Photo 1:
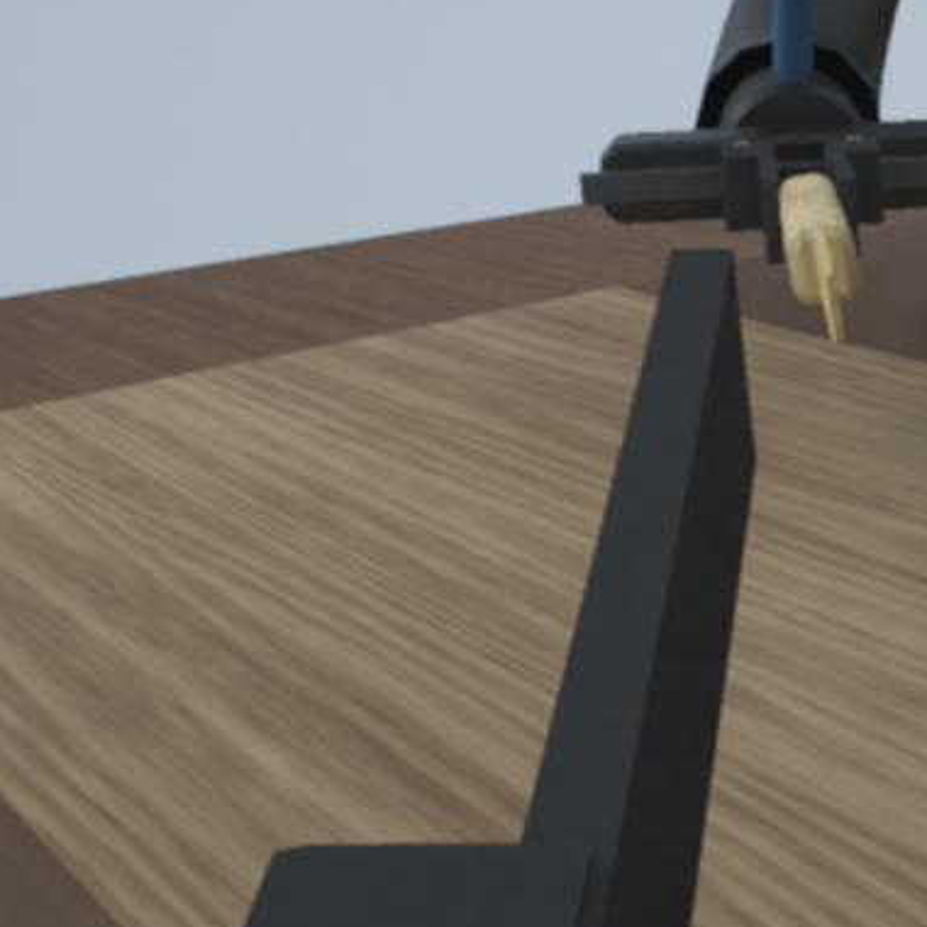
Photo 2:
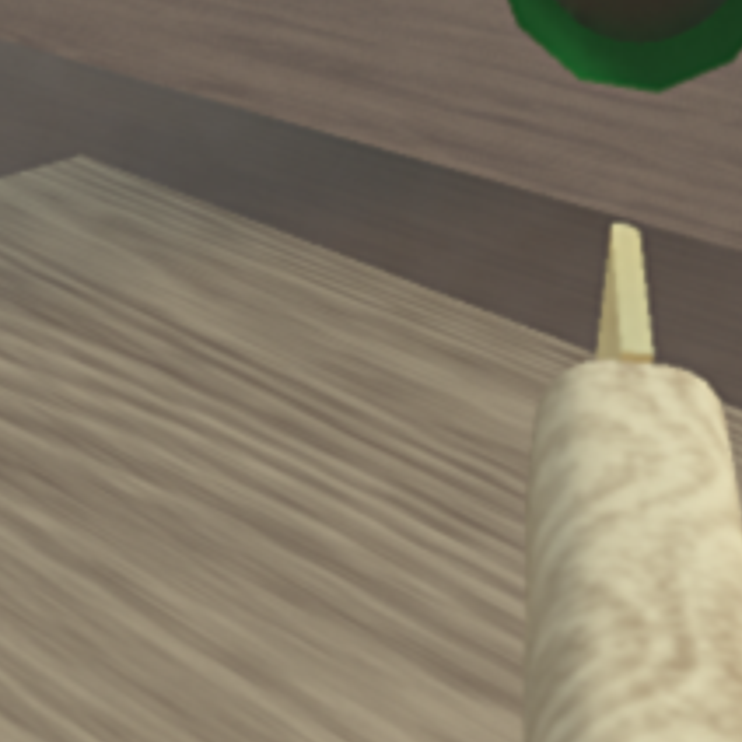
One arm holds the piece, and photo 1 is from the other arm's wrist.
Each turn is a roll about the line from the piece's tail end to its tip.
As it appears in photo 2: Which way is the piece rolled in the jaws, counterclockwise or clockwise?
Clockwise
